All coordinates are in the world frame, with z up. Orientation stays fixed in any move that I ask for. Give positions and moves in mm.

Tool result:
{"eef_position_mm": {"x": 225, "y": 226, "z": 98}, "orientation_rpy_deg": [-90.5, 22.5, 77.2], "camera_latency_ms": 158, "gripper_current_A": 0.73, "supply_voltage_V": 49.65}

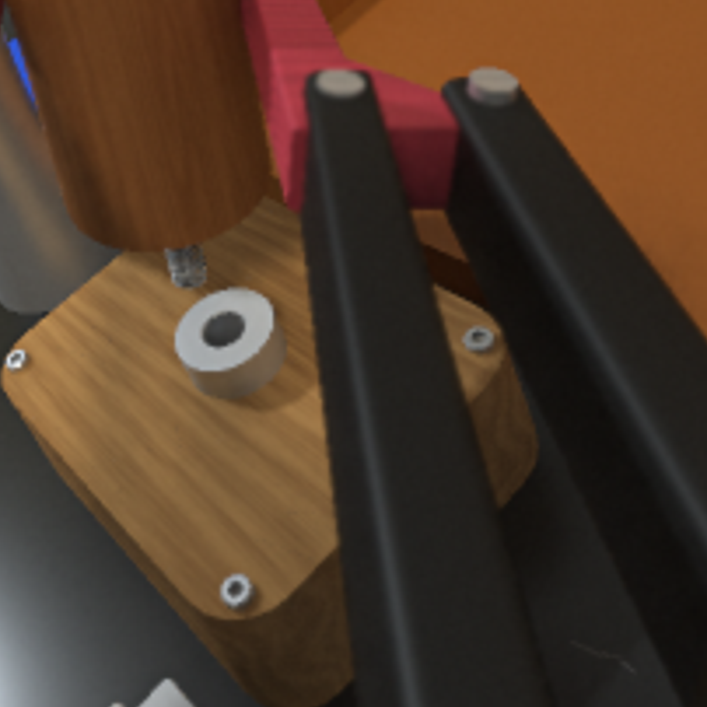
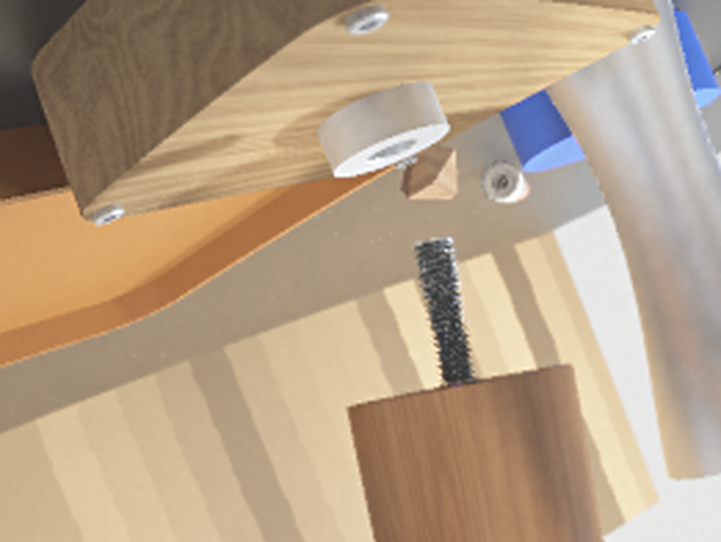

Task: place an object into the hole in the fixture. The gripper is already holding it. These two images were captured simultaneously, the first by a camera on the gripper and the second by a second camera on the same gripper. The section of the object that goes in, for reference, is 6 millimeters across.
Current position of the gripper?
{"x": 225, "y": 226, "z": 98}

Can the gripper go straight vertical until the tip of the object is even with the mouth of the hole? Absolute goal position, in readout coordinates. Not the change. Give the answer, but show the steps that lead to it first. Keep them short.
Now at {"x": 225, "y": 226, "z": 98}
Move by {"x": 0, "y": 0, "z": -14}
x: 225 + 0 = 225
y: 226 + 0 = 226
z: 98 - 14 = 84
Final answer: {"x": 225, "y": 226, "z": 84}
